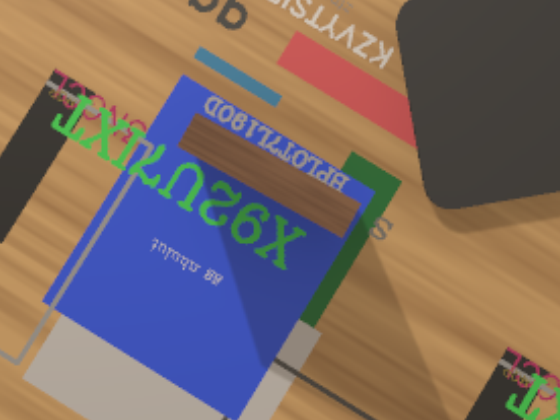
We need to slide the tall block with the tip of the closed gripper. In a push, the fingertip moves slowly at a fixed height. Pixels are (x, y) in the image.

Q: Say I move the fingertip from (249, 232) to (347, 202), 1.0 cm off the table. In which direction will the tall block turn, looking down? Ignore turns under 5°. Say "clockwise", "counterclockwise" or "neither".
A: counterclockwise
